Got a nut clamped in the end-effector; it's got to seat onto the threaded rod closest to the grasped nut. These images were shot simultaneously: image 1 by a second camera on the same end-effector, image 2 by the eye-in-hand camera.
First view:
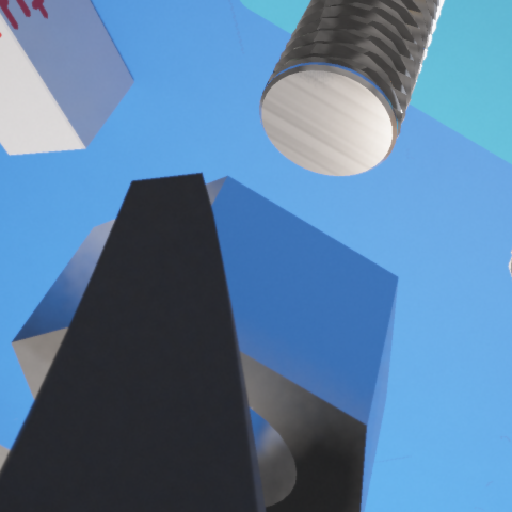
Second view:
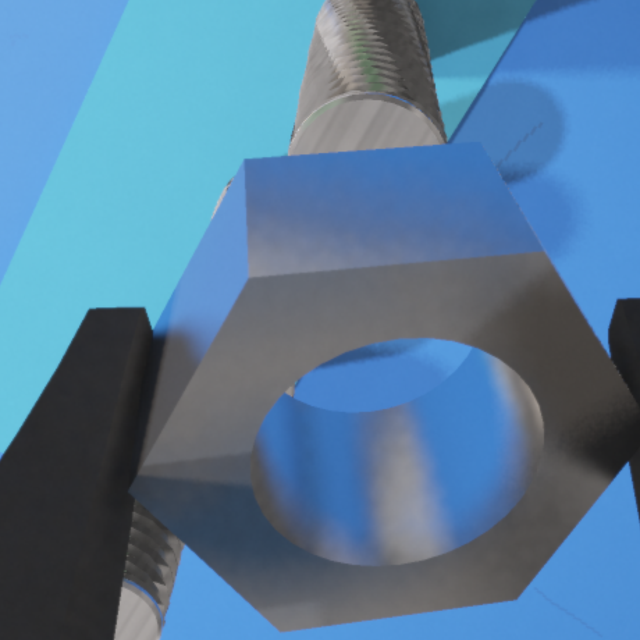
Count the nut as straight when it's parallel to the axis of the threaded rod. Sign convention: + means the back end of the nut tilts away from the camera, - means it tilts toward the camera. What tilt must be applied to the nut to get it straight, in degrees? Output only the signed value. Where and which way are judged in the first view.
+9
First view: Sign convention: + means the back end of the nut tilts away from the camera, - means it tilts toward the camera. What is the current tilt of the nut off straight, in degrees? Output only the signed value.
-9
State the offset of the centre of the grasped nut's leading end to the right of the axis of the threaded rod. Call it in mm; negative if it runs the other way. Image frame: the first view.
0
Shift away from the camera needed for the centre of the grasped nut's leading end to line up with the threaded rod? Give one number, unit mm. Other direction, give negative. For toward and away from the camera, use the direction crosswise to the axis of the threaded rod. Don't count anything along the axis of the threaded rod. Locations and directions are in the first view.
0
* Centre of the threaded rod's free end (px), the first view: [324, 126]
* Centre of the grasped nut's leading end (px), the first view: [242, 312]
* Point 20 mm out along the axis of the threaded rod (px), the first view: [287, 212]
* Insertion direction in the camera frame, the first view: [0.37, -0.71, 0.60]
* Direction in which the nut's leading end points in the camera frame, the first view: [0.34, -0.62, 0.71]
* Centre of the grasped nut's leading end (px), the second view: [367, 317]
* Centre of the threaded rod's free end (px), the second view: [368, 172]
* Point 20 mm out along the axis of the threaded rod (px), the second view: [367, 237]
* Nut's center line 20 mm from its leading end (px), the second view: [399, 456]
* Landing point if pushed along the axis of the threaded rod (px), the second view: [368, 170]
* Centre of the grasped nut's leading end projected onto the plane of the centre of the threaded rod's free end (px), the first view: [322, 125]
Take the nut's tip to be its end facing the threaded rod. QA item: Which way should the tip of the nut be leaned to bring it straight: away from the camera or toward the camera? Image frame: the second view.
The tip should be leaned 3° away from the camera.
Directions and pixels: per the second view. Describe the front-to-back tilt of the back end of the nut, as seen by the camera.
Leaning away from the camera
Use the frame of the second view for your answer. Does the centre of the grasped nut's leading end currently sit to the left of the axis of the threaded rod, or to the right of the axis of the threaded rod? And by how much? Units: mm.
0 mm
